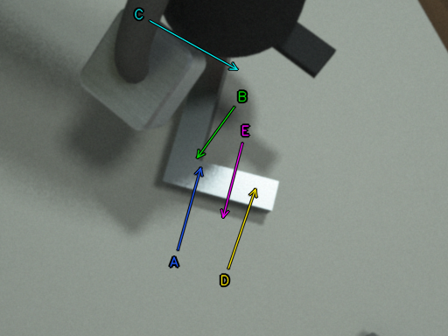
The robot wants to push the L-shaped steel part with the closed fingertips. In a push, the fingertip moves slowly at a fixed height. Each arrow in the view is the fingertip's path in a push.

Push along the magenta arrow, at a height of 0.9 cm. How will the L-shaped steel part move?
It slides, and turns clockwise by about 20° (seen from above).
